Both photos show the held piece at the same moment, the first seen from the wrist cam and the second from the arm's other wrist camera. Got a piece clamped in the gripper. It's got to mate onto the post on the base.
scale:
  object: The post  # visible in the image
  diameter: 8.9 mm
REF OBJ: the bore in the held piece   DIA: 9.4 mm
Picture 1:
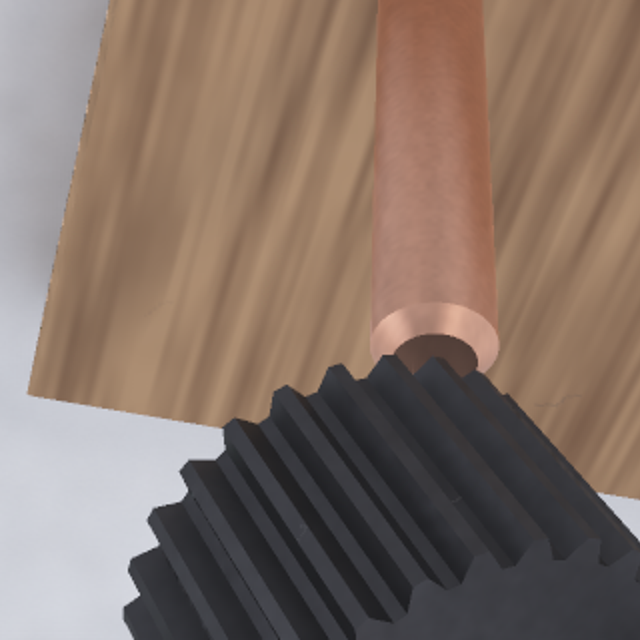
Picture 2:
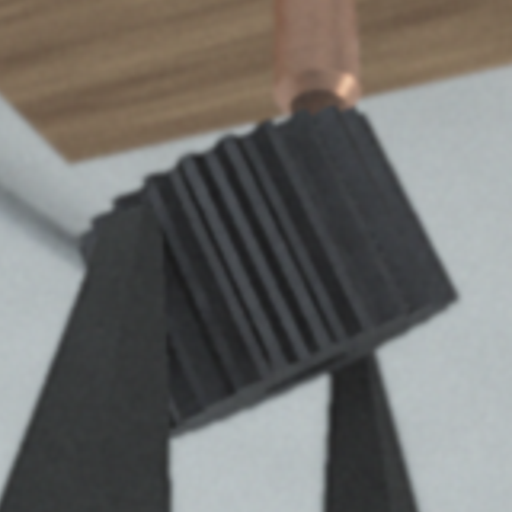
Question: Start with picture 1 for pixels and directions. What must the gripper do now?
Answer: Swing the piece's tail end 26.6° left and 12.6° away from the camera, pivoting on its leading end. Move the piece 6.1 mm right and 6.9 mm towards the camera. Then guide it straight on.
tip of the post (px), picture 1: [434, 362]
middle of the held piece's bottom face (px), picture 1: [340, 549]
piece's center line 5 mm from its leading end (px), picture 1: [373, 597]
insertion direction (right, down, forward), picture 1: [0.00, -0.64, 0.77]
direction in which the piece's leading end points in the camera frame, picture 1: [-0.45, -0.41, 0.79]
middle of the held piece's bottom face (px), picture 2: [225, 187]
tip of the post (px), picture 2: [318, 107]
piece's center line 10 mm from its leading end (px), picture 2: [269, 281]
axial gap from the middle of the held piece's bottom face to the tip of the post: 10.2 mm
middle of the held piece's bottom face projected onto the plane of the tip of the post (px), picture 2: [227, 101]
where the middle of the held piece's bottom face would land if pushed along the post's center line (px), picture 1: [345, 427]
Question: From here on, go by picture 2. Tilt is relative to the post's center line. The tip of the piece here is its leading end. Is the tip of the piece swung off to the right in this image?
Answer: No.
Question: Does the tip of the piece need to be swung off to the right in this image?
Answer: Yes.
